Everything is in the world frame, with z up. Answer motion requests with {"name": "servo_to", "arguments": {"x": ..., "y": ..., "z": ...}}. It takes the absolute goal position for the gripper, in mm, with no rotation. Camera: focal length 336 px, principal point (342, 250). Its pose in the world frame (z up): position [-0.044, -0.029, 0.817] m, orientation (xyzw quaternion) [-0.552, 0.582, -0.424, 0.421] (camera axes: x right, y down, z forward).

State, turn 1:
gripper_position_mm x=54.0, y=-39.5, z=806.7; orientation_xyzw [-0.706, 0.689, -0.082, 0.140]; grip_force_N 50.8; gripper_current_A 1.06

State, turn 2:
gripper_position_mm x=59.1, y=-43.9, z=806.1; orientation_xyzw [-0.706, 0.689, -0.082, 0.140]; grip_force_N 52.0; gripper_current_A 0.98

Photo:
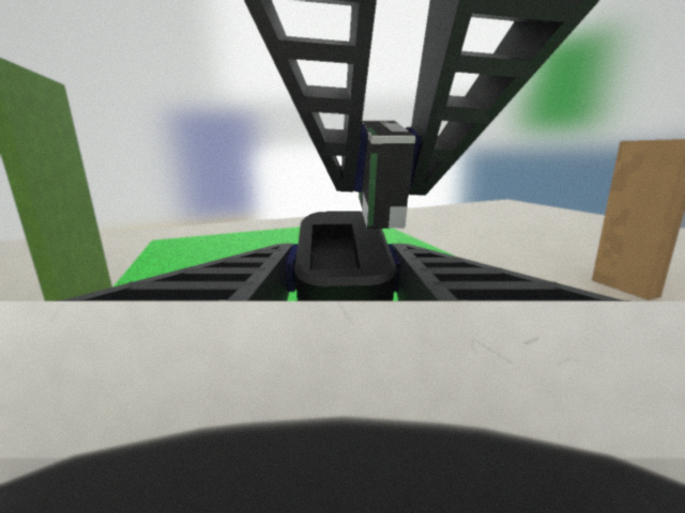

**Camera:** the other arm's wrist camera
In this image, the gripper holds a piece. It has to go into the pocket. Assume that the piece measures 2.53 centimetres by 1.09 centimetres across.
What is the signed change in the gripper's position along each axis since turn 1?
x=5.1, y=-4.4, z=-0.6

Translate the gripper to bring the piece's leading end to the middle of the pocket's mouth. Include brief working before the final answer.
Now at x=59.1, y=-43.9, z=806.1
Move by x=-9.7, y=14.7, z=-7.5
x: 59.1 - 9.7 = 49.4
y: -43.9 + 14.7 = -29.2
z: 806.1 - 7.5 = 798.6
=> {"name": "servo_to", "arguments": {"x": 49.4, "y": -29.2, "z": 798.6}}
